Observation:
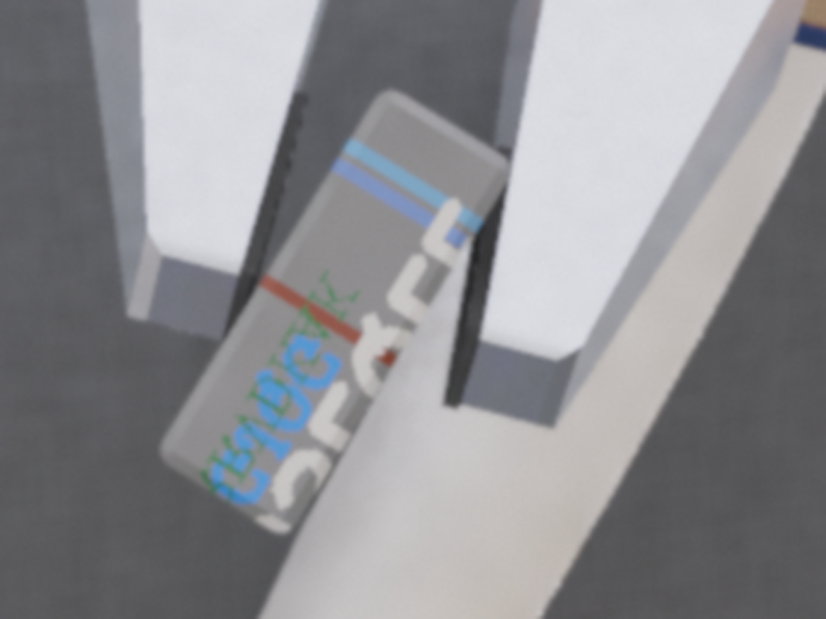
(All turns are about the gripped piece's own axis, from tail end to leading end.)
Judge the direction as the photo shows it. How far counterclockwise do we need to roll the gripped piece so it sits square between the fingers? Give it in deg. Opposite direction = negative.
16.9

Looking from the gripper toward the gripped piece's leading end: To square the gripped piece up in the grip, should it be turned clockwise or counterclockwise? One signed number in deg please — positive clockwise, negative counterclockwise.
16.9
